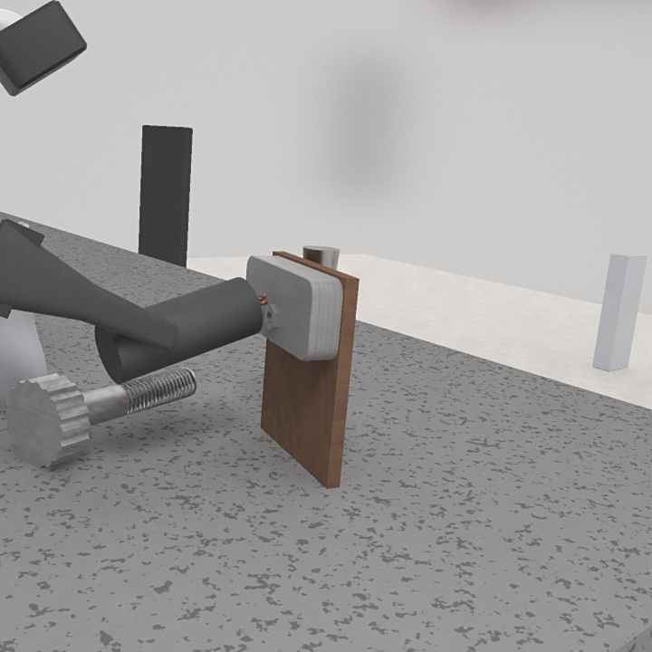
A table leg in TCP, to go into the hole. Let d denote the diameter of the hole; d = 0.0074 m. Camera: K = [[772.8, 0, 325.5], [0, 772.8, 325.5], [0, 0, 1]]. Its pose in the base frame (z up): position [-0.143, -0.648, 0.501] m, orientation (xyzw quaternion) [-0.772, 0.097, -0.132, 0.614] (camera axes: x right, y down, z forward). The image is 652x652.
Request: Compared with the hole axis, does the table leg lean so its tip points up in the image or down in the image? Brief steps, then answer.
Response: Tip at (265, 299)
50 mm back along its center line: (186, 326)
If it were straight, that would be at (178, 299)
The difference has a component of 27.0 px down in the image
At about 1.89 px/mm, that's 27.0 / 1.89 = 14.3 mm
Its rear end leans asin(14.3 / 50) = 17° that way, so its tip points up in the image
Answer: Up

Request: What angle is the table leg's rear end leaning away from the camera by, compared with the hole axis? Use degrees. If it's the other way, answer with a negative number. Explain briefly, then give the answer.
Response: If it were straight, the table leg would be seen about 68° from end-on
It's seen about 62° from end-on
Its rear end leans 68 - 62 = 6° toward the camera, so its tip points away from the camera
Answer: -6

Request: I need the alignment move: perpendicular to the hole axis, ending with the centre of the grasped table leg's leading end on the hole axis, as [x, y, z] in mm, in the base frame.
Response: [0.7, -5.0, -9.5]

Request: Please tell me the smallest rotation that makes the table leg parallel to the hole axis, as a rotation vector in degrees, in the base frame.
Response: [-2, 15, -10]

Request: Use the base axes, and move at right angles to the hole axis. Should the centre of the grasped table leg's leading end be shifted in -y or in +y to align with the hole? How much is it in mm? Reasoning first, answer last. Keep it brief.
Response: Move down in the image ≈ 10.3 mm, along [0.03, -0.21, -0.98]
Move away from the camera ≈ -2.9 mm, along [-0.14, 0.97, -0.21]
y: 10.3 × -0.21 + -2.9 × 0.97 = -5.0 mm
Answer: -y, 5.0 mm

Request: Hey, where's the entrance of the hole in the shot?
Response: (269, 317)

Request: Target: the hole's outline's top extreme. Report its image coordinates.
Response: (269, 311)

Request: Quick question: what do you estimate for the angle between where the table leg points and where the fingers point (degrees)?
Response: 40°

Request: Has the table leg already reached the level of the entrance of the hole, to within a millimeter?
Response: Yes

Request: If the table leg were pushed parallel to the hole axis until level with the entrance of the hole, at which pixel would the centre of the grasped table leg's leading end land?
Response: (266, 299)
